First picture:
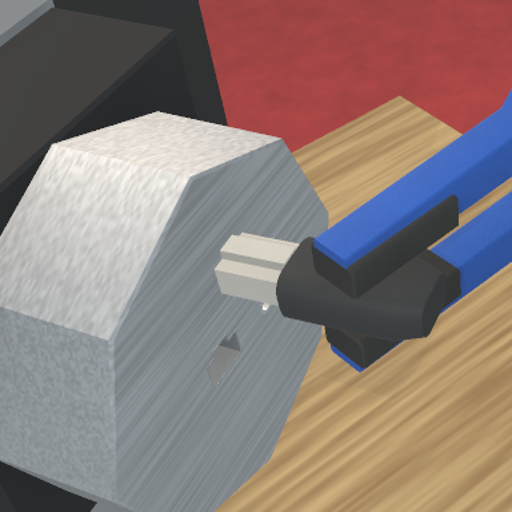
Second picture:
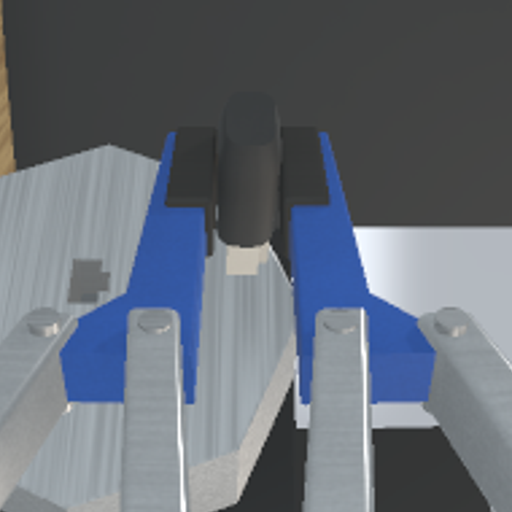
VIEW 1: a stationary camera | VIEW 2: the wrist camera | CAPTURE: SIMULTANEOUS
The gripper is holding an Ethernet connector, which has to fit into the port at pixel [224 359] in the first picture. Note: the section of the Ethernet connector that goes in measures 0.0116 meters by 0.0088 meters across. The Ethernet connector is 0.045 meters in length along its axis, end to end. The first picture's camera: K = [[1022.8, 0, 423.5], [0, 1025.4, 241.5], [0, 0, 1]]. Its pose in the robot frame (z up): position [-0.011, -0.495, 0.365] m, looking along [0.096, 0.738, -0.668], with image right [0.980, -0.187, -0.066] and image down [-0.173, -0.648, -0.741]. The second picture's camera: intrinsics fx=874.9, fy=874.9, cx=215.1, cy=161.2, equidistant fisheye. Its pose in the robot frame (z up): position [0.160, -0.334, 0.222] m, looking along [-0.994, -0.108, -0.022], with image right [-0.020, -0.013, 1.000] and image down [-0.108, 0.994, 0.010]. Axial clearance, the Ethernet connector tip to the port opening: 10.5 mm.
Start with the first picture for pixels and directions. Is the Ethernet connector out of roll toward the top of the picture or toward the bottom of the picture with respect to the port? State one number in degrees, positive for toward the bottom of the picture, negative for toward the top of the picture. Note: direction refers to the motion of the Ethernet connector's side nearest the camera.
0
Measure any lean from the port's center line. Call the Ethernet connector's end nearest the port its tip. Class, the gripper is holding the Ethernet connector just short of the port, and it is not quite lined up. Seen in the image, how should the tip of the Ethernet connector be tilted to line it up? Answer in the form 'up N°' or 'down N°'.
up 3°
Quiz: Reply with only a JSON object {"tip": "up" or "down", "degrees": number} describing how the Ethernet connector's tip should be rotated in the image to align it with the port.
{"tip": "up", "degrees": 3}
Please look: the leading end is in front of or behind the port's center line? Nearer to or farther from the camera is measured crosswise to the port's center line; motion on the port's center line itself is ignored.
In front
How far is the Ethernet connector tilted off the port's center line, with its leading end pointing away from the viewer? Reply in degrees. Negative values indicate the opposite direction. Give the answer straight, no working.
0
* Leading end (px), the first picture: (230, 262)
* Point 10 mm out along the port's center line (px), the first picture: (261, 371)
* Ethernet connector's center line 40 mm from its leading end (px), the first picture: (411, 300)
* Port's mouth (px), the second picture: (85, 281)
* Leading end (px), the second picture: (241, 252)
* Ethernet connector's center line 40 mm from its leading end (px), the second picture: (249, 135)
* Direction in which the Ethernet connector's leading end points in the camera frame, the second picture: [-0.01, 0.61, 0.79]
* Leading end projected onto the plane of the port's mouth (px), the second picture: (241, 278)
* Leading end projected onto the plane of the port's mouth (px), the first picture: (187, 250)
